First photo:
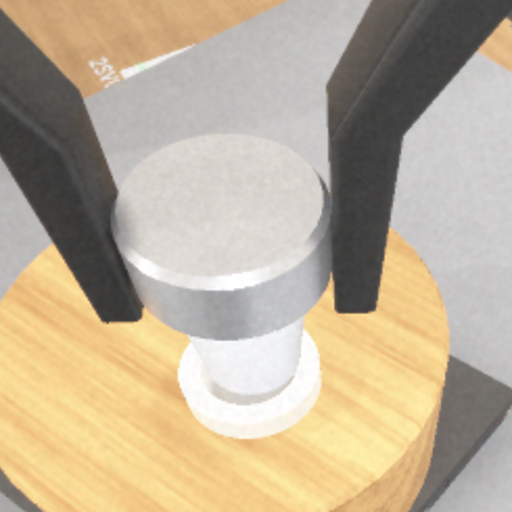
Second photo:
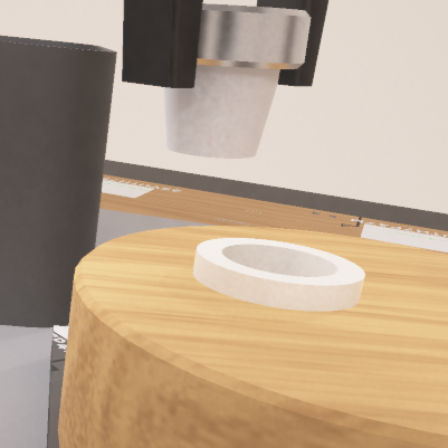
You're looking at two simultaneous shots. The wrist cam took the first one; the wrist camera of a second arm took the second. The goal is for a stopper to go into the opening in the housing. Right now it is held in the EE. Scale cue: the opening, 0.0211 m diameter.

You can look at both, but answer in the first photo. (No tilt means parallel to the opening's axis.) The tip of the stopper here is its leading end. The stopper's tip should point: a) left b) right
b
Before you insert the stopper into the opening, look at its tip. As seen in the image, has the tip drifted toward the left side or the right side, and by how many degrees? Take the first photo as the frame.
The left side, 2.0 degrees
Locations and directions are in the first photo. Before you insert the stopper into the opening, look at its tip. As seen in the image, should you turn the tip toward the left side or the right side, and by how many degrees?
The right side, 2.0 degrees
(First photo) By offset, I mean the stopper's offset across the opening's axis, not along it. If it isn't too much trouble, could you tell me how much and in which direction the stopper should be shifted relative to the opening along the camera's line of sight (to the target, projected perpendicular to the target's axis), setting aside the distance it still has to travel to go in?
16.4 mm away from the camera
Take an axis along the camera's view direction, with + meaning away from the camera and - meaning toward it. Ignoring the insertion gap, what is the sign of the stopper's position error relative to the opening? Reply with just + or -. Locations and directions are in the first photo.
-
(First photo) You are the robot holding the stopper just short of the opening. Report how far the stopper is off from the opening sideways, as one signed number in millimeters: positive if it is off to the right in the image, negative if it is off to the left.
+1.3 mm
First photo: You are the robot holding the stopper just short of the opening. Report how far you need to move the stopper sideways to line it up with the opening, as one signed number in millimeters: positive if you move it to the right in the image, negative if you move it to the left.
-1.3 mm
